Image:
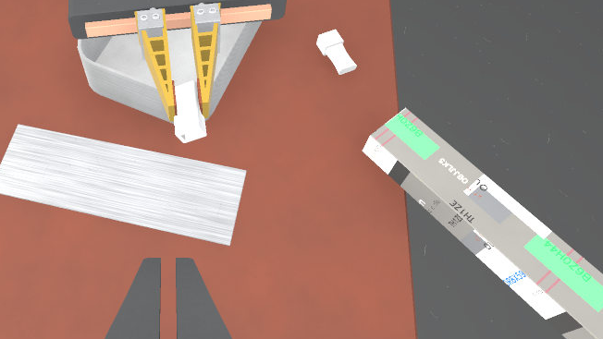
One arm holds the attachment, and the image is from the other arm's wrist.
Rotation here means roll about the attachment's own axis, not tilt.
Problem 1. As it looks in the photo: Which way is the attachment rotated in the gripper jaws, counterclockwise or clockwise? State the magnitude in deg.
24 degrees counterclockwise
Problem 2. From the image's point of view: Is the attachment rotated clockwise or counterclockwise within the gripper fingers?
counterclockwise
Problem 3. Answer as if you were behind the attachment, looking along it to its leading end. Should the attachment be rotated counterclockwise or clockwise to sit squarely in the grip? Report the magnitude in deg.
24 degrees counterclockwise
